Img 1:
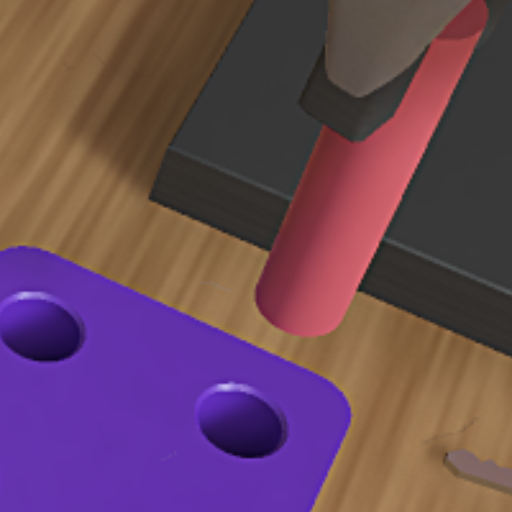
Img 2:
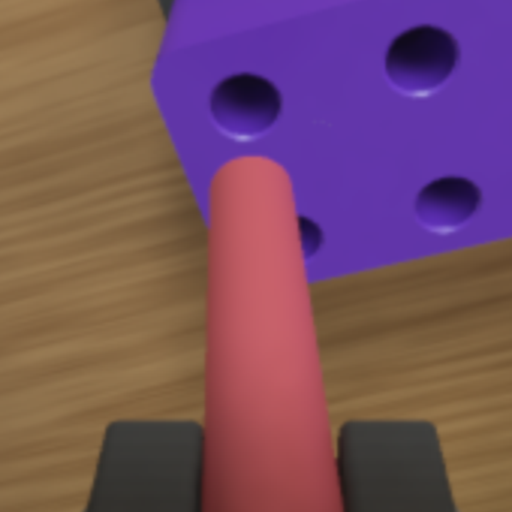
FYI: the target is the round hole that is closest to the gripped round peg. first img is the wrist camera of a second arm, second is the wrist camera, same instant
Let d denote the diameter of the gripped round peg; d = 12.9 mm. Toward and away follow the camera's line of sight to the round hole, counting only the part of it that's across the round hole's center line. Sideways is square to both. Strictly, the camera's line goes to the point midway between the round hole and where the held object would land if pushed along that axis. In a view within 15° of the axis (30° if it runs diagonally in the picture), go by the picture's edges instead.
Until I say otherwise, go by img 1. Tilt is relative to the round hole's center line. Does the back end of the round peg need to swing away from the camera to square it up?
Yes
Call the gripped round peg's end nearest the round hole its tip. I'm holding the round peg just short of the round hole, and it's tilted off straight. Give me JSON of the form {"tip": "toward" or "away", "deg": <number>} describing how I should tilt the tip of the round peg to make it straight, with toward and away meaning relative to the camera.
{"tip": "toward", "deg": 2}
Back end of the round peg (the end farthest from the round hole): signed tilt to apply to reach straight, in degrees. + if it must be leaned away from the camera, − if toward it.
2°
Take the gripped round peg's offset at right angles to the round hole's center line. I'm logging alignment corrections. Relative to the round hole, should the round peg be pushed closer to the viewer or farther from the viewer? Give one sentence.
It should be pushed farther from the viewer.
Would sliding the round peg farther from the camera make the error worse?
No
